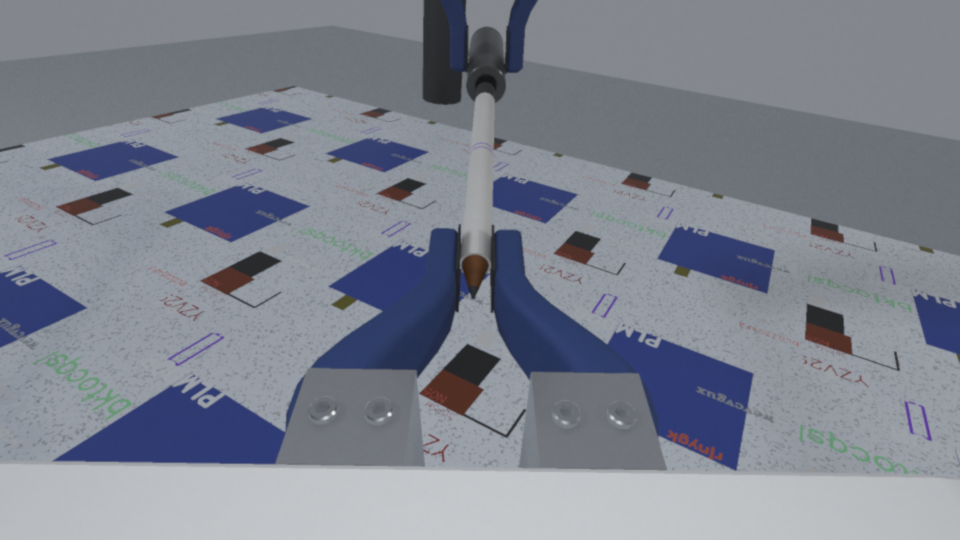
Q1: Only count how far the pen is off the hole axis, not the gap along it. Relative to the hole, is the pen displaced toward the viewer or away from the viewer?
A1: Away from the viewer

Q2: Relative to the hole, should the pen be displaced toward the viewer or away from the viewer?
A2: Toward the viewer

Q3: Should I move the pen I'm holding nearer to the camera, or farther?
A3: I should move it nearer.
